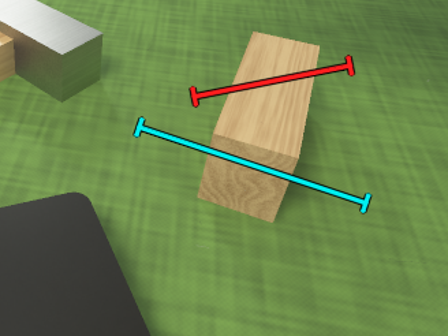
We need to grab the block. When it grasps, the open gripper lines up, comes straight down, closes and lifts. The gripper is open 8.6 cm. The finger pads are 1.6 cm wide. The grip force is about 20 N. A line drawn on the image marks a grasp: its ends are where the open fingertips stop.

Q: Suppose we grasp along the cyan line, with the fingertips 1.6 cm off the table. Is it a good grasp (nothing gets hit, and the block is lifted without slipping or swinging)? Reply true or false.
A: true
